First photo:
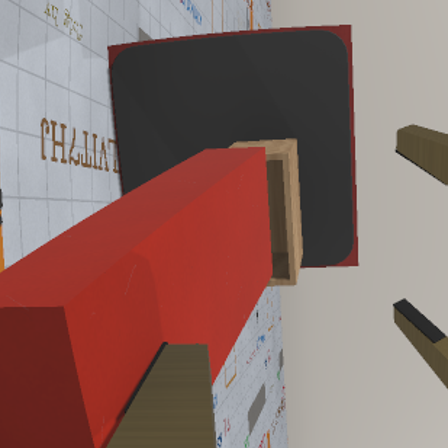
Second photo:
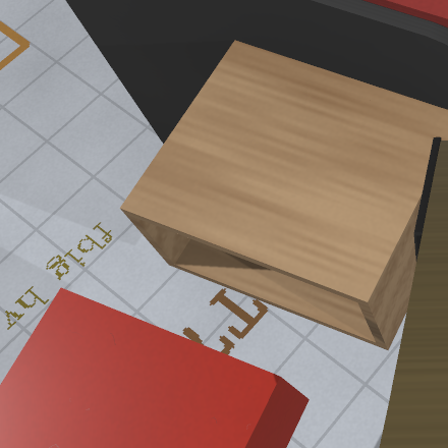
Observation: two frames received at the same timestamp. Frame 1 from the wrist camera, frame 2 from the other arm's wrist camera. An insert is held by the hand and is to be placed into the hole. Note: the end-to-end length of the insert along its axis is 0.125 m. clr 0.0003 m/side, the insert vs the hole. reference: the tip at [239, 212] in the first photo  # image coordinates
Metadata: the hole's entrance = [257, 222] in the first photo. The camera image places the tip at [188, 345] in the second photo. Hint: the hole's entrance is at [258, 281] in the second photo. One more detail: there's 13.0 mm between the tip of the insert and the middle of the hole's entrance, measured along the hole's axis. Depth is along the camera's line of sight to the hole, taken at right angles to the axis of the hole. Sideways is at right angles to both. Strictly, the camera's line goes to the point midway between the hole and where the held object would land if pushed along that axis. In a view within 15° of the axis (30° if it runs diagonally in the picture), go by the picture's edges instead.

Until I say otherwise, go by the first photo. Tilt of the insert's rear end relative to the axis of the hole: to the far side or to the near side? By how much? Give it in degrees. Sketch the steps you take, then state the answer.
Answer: Tip at [239, 212]
50 mm back along its center line: [190, 264]
If it were straight, that would be at [207, 263]
The difference has a component of 9.2 px to the far side
At about 4.01 px/mm, that's 9.2 / 4.01 = 2.3 mm
Its rear end leans asin(2.3 / 50) = 3° that way, so its tip points to the near side
=> 3° to the far side
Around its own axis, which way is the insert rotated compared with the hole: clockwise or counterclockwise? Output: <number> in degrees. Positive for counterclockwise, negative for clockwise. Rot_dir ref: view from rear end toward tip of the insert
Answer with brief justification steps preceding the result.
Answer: Across its tip, its midline runs from [235, 147] to [244, 274]
Matched to the hole, that would run from [234, 147] to [244, 274]
So it's rolled about 1° clockwise
=> -1
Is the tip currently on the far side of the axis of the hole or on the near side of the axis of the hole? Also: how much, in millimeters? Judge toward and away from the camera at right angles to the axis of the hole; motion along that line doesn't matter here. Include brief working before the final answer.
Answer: The first photo: tip at [239, 212], hole at [257, 222]
The second photo: tip at [188, 345], hole at [258, 281]
Let g be the gap along the axis, d the offset away from the first photo's camera, and s the offset to the right in the first photo
s ≈ -6.4 mm
In the first photo it looks -0.3 mm out along the axis: 0.28 g + 0.96 d + 0.05 s = -0.3
In the second photo it looks 14.0 mm out along the axis: 0.97 g + 0.04 d - 0.23 s = 14.0
Solving: g = 13.1 mm, d = -3.8 mm
=> 3.8 mm to the near side
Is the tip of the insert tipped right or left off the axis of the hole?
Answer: Right
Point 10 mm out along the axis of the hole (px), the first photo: [253, 230]
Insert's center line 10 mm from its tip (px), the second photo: [157, 403]
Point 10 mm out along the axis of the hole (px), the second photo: [227, 336]
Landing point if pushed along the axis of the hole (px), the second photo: [229, 276]
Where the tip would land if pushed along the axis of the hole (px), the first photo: [245, 202]
